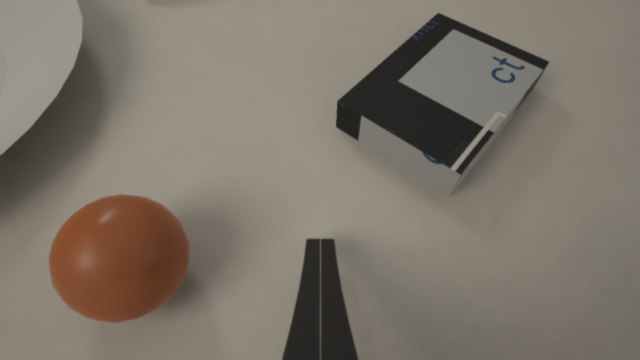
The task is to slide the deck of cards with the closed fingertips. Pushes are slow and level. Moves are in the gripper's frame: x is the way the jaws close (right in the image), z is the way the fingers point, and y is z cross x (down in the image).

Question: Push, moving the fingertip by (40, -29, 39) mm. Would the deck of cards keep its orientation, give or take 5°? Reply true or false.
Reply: true
